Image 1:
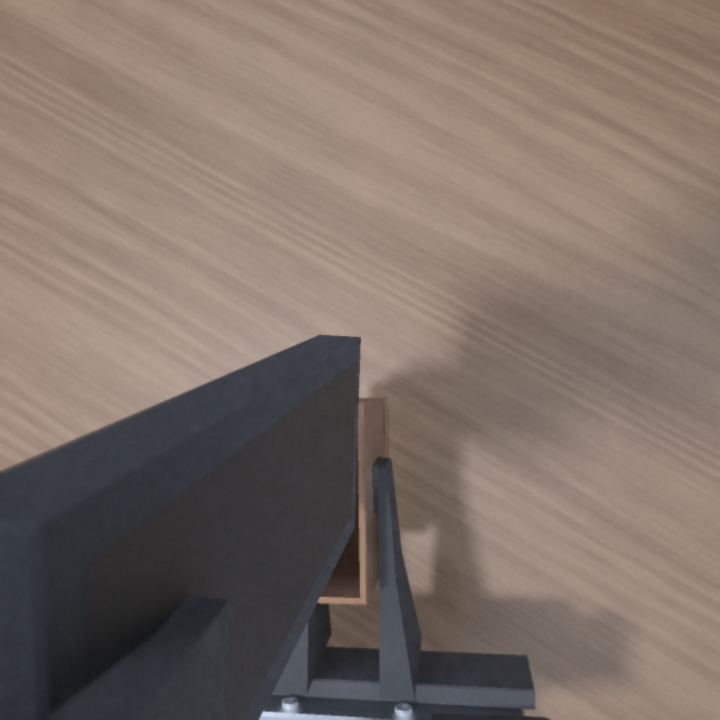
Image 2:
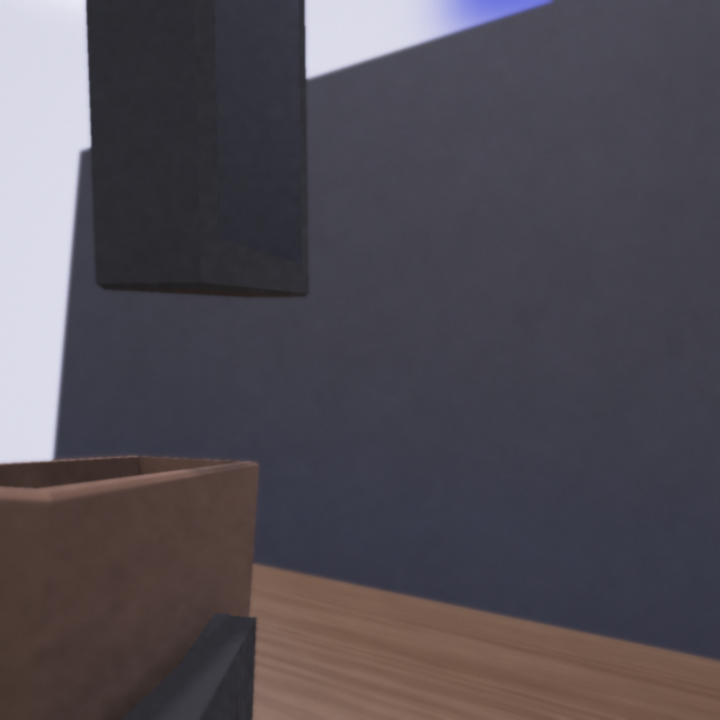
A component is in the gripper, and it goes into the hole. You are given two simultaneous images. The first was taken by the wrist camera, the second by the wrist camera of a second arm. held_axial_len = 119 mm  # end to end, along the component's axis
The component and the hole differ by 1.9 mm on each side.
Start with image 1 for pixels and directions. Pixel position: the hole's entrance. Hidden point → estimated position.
x=334, y=502
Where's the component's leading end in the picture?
x=337, y=432
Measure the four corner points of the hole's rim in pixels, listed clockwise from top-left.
x=308, y=409, x=357, y=408, x=360, y=598, x=310, y=596
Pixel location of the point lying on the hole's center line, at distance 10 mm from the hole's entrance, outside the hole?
x=326, y=507
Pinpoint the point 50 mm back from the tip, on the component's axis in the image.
x=275, y=502
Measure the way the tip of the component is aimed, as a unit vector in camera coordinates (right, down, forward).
[0.19, -0.14, 0.97]
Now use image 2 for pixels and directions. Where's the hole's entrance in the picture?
x=109, y=466
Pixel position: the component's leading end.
x=231, y=294
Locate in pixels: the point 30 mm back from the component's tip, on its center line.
x=226, y=53
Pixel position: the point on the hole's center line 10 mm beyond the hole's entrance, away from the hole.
x=119, y=360
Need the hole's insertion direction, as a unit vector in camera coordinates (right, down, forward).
[-0.05, 0.99, -0.12]
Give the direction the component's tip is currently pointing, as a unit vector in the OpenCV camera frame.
[0.01, 1.00, 0.08]
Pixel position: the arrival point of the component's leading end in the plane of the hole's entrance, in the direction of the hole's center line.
x=219, y=462
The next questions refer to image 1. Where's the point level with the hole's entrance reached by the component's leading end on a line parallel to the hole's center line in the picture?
x=351, y=428
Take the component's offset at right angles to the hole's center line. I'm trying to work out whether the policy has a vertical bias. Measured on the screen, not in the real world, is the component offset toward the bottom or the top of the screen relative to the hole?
Top
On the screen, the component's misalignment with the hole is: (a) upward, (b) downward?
(a) upward
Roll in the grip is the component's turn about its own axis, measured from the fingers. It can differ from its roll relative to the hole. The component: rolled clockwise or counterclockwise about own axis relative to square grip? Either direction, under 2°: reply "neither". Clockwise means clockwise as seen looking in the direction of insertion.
neither
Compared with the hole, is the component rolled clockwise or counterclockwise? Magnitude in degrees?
clockwise, 5°
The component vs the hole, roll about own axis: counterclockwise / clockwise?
clockwise
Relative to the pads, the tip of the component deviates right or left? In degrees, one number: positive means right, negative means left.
7
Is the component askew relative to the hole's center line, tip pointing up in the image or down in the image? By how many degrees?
up, 12°
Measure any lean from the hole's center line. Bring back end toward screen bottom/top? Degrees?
Toward screen top, 12°
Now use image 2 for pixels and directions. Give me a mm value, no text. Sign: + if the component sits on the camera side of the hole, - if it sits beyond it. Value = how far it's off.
-17.8
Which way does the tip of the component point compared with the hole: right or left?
Right
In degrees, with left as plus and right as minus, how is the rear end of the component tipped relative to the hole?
+6°
